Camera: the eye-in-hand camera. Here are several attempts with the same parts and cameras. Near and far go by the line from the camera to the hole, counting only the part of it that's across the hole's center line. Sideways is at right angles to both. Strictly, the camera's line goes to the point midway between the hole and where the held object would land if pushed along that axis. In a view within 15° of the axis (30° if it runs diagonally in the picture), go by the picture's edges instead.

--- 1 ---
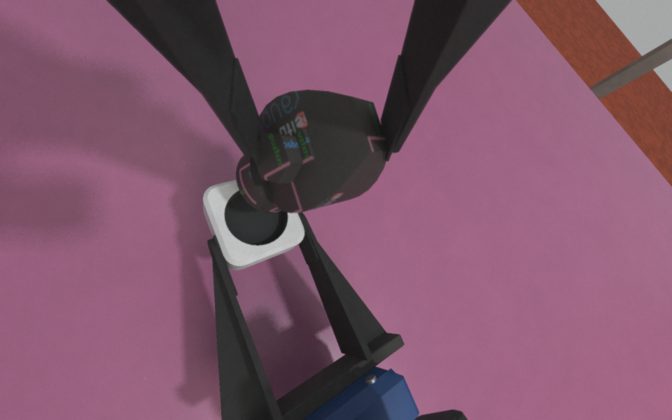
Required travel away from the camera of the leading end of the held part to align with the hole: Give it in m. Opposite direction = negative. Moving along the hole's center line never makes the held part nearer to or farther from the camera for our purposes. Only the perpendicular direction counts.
-0.0097
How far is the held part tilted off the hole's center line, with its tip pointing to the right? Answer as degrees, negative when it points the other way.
-23
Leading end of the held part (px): [263, 182]
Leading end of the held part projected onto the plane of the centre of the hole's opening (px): [258, 194]
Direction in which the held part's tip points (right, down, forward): [-0.75, 0.26, 0.60]

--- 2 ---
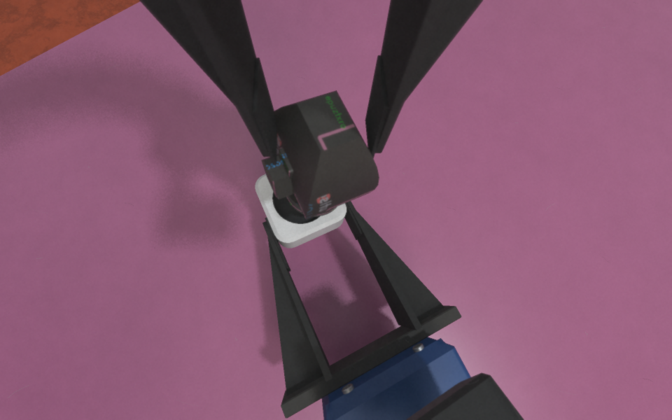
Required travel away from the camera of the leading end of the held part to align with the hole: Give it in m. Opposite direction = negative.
-0.0001
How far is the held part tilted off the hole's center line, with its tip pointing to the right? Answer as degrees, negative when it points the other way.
-4
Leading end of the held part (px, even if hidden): [314, 189]
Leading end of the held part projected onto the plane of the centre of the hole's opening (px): [314, 195]
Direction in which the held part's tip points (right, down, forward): [-0.15, 0.30, 0.94]

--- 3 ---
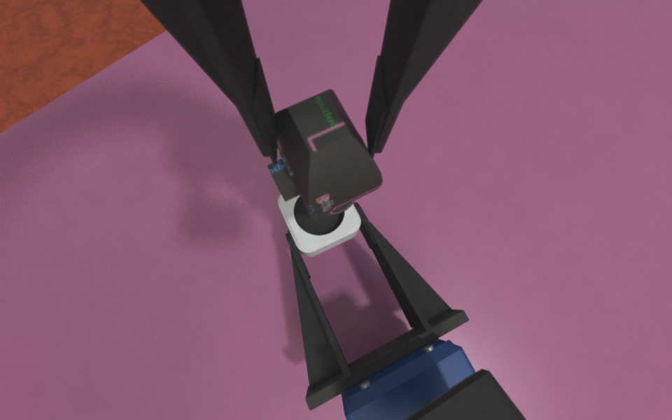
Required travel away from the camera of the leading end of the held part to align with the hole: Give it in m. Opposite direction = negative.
-0.0030
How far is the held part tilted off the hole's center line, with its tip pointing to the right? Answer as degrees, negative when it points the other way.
4
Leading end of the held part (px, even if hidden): [329, 188]
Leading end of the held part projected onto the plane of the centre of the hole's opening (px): [329, 205]
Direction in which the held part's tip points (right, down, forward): [0.04, 0.28, 0.96]

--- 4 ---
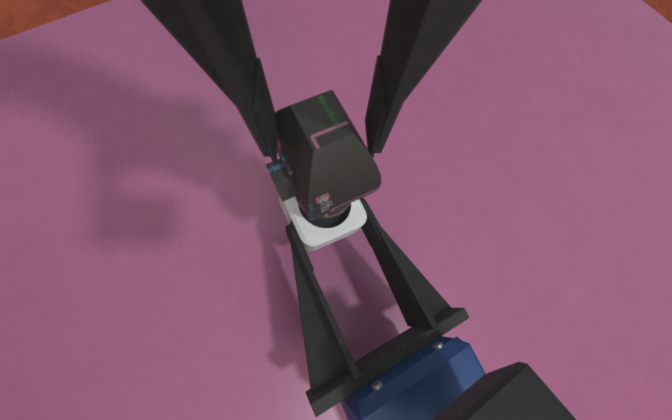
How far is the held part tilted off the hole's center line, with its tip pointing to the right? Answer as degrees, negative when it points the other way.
10
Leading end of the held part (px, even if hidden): [324, 191]
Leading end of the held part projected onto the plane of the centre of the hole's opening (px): [319, 201]
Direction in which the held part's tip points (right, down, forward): [-0.02, 0.32, 0.95]

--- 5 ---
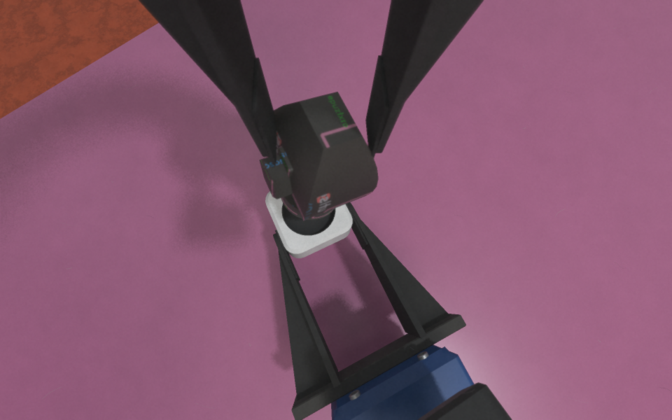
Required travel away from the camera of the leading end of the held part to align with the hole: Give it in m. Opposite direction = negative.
-0.0023
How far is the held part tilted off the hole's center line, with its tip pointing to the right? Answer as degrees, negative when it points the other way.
-10
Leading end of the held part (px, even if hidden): [309, 192]
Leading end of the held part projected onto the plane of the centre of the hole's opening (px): [311, 204]
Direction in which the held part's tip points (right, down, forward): [-0.20, 0.34, 0.92]

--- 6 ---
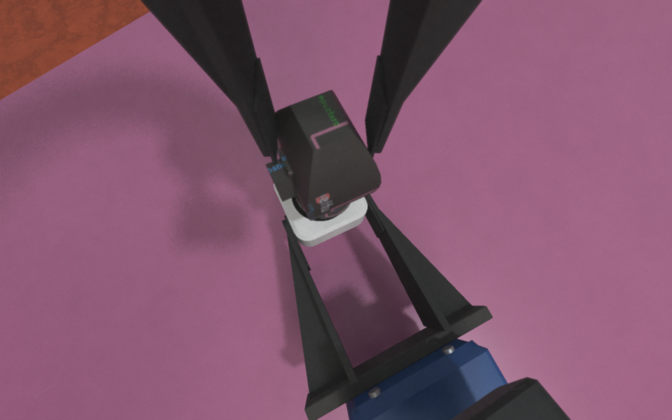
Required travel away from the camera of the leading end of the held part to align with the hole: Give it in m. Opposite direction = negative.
0.0005
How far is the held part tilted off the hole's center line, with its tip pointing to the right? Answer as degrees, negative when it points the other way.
0
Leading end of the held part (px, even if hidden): [324, 191]
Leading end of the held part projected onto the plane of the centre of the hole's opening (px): [324, 194]
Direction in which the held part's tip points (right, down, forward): [-0.02, 0.32, 0.95]
